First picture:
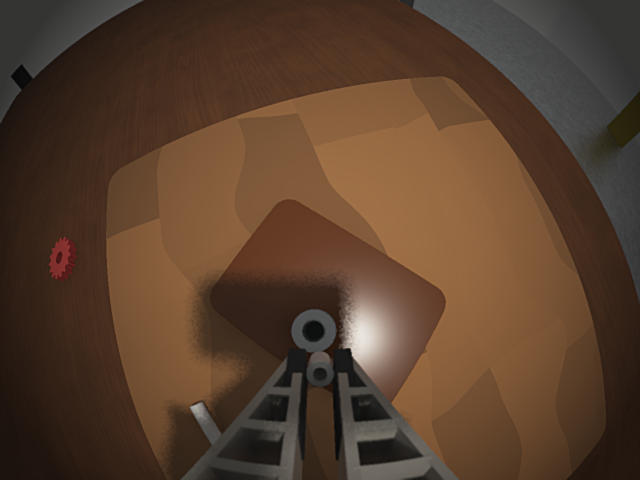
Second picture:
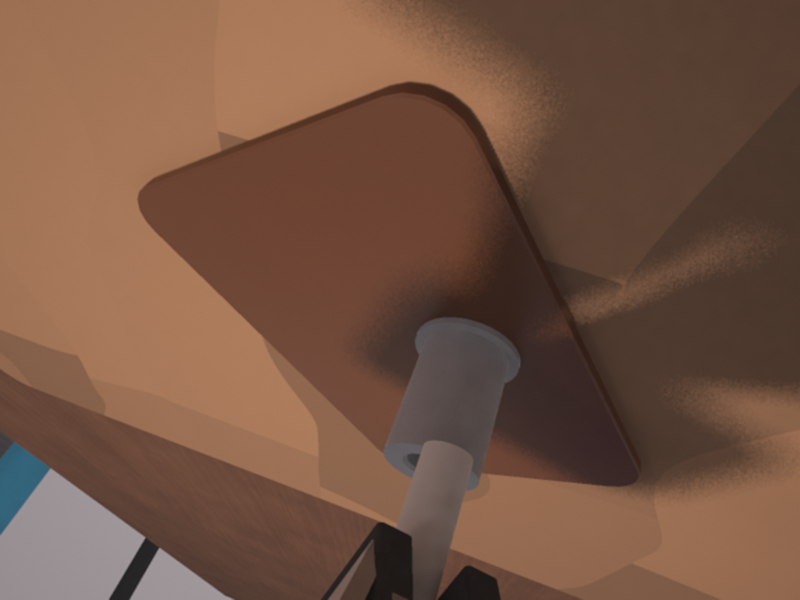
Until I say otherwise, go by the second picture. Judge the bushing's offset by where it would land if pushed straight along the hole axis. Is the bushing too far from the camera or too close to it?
Too close to the camera, by 12.4 mm.
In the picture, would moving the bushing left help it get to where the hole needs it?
Yes
